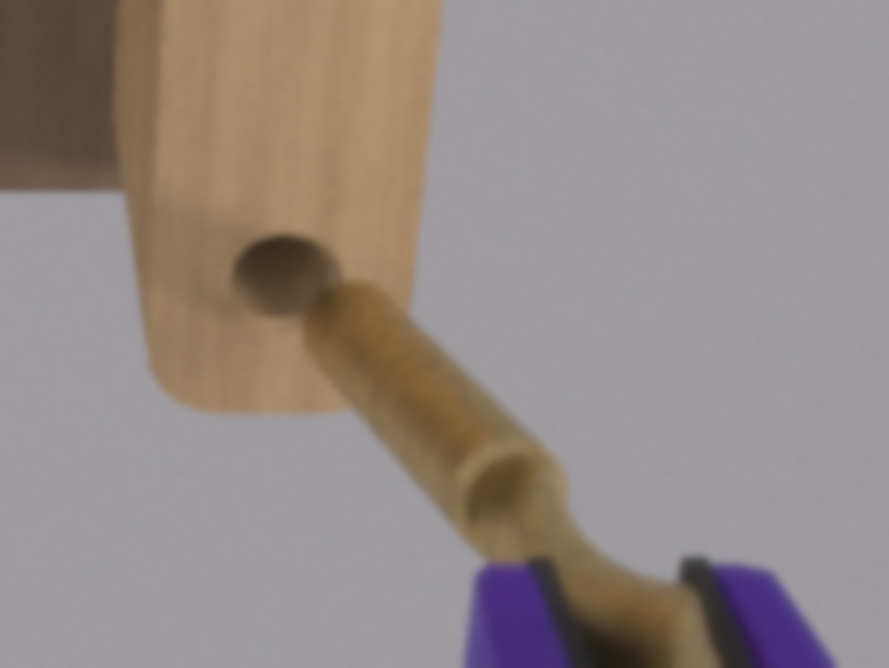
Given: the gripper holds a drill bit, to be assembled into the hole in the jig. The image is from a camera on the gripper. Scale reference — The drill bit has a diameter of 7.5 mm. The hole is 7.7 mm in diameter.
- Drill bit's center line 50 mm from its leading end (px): [631, 628]
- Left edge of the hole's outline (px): [232, 294]
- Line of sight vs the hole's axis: 37°
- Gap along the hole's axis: 4 mm
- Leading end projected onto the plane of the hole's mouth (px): [340, 296]

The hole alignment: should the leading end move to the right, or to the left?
Left

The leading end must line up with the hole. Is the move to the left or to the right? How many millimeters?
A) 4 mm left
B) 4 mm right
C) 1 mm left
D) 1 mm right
A

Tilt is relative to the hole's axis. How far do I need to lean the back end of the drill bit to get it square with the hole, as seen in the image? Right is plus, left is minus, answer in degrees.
-11°

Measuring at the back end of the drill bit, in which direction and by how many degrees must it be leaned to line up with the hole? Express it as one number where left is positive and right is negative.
+11°

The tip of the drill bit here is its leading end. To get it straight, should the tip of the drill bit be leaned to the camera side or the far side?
Lean it 16° to the camera side.
